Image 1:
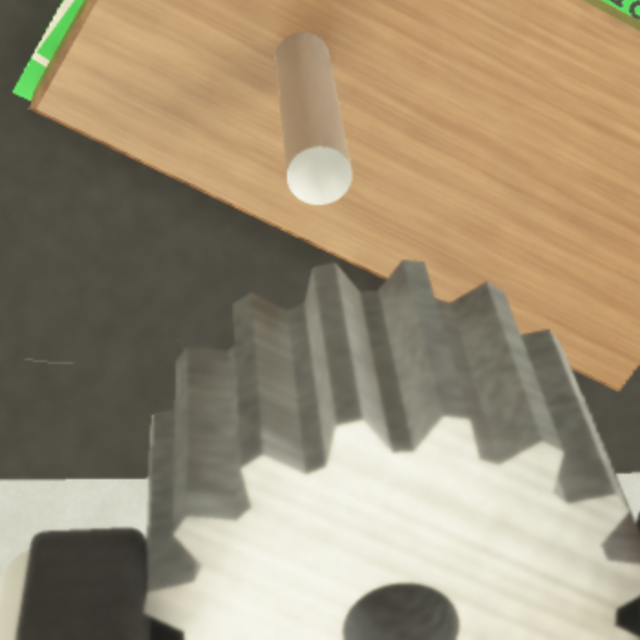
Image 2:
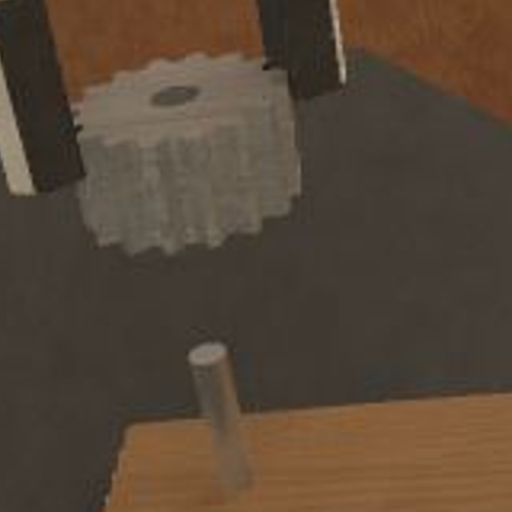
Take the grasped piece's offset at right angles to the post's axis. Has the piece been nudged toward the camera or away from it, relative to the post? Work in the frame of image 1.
Away from it
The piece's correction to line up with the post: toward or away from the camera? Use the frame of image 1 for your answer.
Toward
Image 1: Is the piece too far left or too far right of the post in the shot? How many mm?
Right, 1 mm
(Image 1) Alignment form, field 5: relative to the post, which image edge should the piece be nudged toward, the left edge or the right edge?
Left edge
